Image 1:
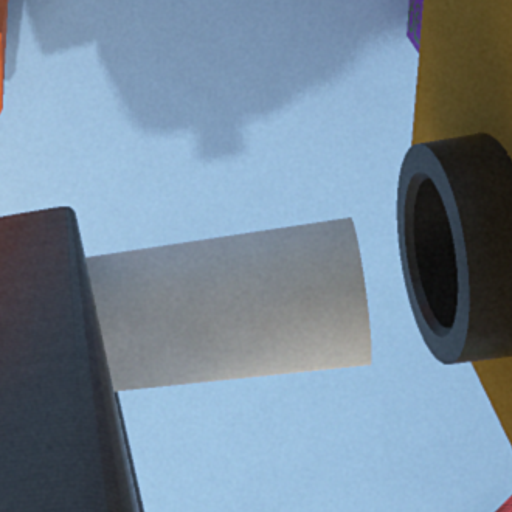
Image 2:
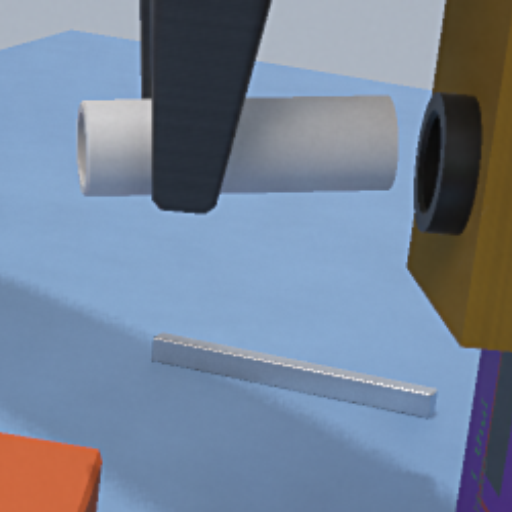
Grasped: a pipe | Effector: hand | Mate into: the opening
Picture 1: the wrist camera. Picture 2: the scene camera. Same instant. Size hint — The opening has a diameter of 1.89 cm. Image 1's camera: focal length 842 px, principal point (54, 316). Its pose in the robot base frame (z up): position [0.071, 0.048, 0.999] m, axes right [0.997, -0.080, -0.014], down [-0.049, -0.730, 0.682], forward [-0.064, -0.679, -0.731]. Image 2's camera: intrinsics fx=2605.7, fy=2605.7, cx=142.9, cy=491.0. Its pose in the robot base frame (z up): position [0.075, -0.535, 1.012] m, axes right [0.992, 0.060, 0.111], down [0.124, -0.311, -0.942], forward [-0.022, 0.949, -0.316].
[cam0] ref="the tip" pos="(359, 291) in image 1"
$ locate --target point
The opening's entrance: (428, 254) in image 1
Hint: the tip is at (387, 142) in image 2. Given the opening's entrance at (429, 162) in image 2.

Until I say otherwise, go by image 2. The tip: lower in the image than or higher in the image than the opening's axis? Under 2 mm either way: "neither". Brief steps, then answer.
Tip at (387, 142), opening at (429, 162)
Gap along the axis ≈ 9.1 mm
Pushed straight in, it lands at (432, 147)
Its miss has a component of 15.3 px up in the image
Scale that way ≈ 5.11 px/mm
Offset = 15.3 / 5.11 = 3.0 mm
Final answer: Higher
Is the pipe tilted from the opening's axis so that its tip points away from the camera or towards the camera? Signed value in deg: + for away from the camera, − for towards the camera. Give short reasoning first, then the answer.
If it were straight, the pipe would be seen about 80° from end-on
It's seen about 77° from end-on
Its rear end leans 80 - 77 = 3° towards the camera, so its tip points away from the camera
Final answer: 3
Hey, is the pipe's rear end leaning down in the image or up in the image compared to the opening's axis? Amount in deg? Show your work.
Tip at (387, 142)
50 mm back along its center line: (136, 147)
If it were straight, that would be at (135, 118)
The difference has a component of 29.3 px down in the image
At about 5.19 px/mm, that's 29.3 / 5.19 = 5.6 mm
Its rear end leans asin(5.6 / 50) = 6° that way, so its tip points up in the image
Final answer: 6° down
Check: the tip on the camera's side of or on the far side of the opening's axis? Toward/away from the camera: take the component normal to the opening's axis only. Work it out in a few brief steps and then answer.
Image 2: tip at (387, 142), opening at (429, 162)
Image 1: tip at (359, 291), opening at (428, 254)
Let g be the gap along the axis, d the offset away from image 2's camera, and s the offset downward in image 2
s ≈ -3.0 mm
In image 2 it looks 8.5 mm out along the axis: 0.98 g + 0.2 d = 8.5
In image 1 it looks 3.2 mm across the axis (down is positive): -0.85 d - 0.52 s = 3.2
Solving: g = 9.1 mm, d = -1.9 mm
Final answer: Camera's side
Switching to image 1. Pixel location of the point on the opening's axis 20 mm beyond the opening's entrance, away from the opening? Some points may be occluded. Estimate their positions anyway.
(266, 279)
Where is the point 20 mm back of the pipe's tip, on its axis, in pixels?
(199, 311)
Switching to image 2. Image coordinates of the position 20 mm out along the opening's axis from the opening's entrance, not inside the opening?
(329, 152)
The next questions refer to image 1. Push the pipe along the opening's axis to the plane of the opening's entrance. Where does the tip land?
(436, 280)
